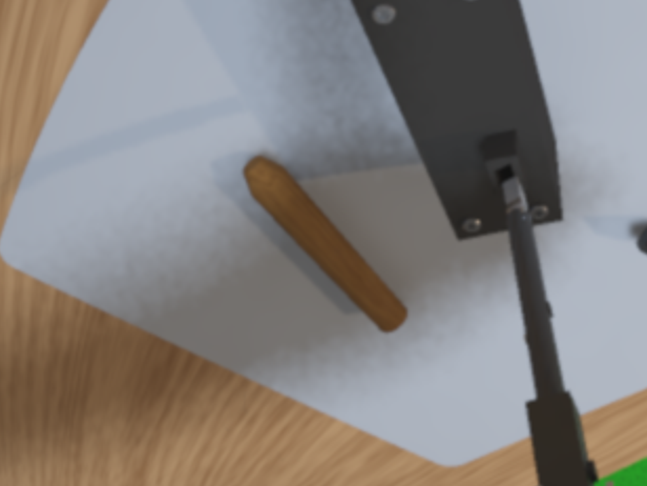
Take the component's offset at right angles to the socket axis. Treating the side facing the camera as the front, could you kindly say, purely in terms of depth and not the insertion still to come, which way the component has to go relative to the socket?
Toward the back

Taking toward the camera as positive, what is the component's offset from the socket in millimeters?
1.7 mm

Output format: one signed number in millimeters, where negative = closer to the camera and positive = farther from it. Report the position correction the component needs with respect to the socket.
1.7

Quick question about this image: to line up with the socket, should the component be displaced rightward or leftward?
It should be displaced leftward.

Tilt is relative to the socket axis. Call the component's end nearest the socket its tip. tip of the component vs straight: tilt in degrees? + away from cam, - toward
-2°

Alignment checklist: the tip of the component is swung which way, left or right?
left

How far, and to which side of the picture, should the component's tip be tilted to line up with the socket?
6° to the right
